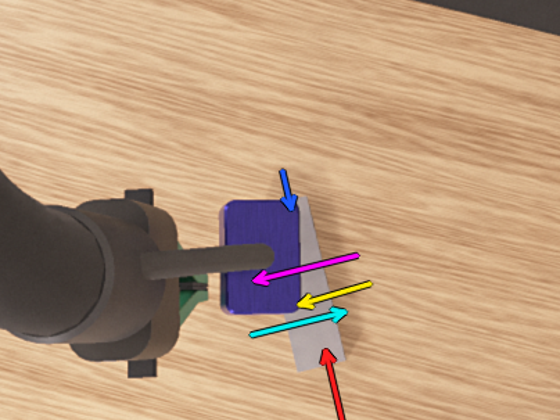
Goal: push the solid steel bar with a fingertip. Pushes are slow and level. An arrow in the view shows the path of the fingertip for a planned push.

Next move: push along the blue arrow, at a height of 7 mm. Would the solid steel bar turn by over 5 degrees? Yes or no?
No
